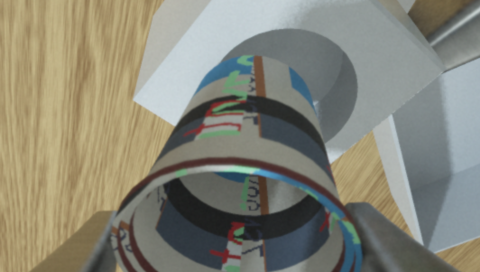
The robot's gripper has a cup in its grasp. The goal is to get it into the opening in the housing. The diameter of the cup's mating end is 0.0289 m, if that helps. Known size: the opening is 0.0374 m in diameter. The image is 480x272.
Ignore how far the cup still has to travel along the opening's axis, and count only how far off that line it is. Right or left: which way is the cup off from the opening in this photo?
It's off to the left.

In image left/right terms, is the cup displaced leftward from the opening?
Yes

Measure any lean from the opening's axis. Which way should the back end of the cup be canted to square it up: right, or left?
It should be canted right.

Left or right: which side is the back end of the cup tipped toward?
Left
